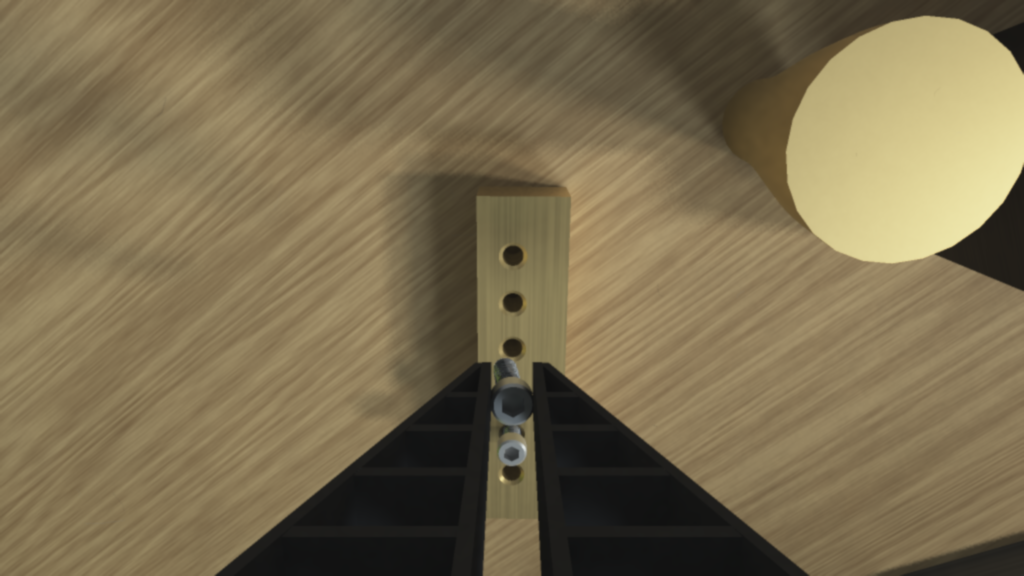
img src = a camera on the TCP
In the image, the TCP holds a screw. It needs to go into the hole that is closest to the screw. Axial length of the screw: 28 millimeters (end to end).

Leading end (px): [504, 368]
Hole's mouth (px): [512, 304]
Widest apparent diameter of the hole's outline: 21 px
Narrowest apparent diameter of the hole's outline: 20 px
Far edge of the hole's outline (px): [512, 313]
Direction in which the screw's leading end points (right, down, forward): [-0.07, -0.16, 0.98]
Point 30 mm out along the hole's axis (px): [512, 340]
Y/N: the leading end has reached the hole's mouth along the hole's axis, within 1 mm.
No
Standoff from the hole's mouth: 41.2 mm
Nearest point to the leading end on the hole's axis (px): [512, 357]
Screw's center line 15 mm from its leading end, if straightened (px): [504, 396]
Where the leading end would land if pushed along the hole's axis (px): [506, 313]
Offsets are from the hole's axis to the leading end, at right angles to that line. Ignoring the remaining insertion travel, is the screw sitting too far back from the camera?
Yes.
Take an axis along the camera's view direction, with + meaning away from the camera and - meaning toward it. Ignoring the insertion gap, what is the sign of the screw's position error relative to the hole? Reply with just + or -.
+
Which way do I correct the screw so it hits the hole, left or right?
right
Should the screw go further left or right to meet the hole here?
right
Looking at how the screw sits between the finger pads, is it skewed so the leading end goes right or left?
Left
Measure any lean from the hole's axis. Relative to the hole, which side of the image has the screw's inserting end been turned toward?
Left
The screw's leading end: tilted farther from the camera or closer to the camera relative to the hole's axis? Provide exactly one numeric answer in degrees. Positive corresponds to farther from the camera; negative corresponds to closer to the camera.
8
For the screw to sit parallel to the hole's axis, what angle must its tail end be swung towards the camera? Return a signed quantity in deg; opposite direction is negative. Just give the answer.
-8
